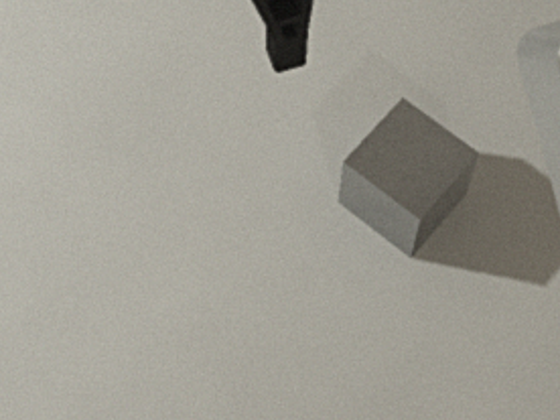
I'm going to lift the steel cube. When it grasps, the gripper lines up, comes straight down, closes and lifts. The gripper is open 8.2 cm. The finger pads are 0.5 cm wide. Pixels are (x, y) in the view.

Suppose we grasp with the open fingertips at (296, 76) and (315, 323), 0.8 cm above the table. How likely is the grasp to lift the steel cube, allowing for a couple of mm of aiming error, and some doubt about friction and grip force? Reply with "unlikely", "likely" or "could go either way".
unlikely
